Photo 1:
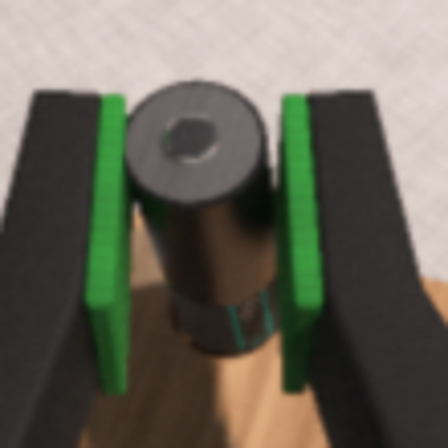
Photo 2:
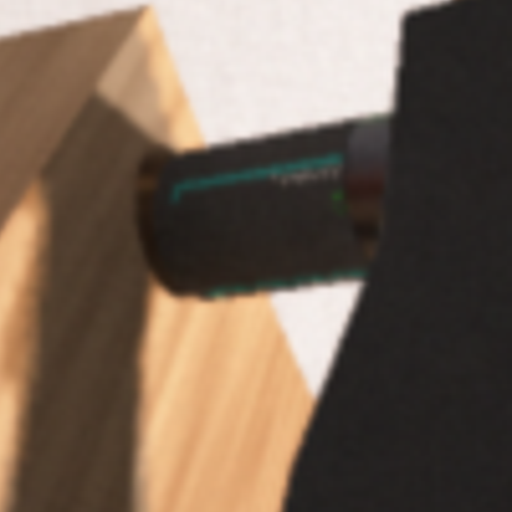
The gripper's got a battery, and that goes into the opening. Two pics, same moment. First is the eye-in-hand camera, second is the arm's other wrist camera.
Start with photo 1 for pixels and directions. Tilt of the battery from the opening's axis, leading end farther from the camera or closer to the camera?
farther

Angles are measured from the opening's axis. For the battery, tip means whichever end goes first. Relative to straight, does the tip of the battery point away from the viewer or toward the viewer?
away

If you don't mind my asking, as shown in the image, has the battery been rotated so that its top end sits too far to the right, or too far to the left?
Its top end sits 7° too far to the left.

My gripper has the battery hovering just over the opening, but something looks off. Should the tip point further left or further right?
Further left.

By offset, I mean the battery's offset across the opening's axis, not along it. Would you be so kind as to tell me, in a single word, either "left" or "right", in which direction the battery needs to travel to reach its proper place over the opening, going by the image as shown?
left
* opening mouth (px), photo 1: (225, 310)
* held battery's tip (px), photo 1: (232, 305)
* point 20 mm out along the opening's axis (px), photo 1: (236, 240)
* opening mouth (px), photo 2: (171, 221)
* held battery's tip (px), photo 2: (196, 225)
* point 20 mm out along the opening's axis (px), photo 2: (370, 189)
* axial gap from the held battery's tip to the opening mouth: 2 mm
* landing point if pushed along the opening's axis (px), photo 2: (174, 229)
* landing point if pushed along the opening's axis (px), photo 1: (231, 312)
